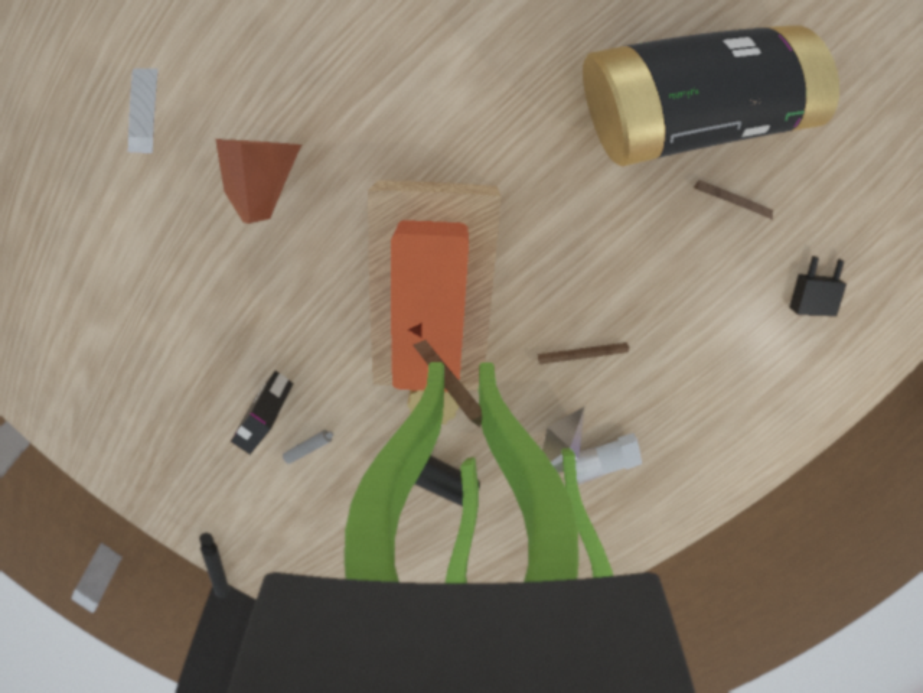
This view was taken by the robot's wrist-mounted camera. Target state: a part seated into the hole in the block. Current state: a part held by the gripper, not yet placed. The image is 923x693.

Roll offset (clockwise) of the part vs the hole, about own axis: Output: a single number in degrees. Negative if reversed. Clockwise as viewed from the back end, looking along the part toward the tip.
17
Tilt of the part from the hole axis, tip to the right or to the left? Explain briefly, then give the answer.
Tip at [419, 345]
50 mm back along its center line: [464, 403]
If it were straight, that would be at [410, 407]
The difference has a component of 53.5 px to the right
At about 2.44 px/mm, that's 53.5 / 2.44 = 21.9 mm
Its back end leans asin(21.9 / 50) = 26° that way, so its tip points to the left
=> Left
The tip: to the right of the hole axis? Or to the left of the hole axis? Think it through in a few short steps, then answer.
Tip at [419, 345], hole at [416, 330]
Gap along the axis ≈ 14.9 mm
Pushed straight in, it lands at [422, 331]
Its miss has a component of 5.4 px to the right
Scale that way ≈ 1.92 px/mm
Offset = 5.4 / 1.92 = 2.8 mm
=> Right
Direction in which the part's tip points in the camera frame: [-0.44, -0.48, 0.76]
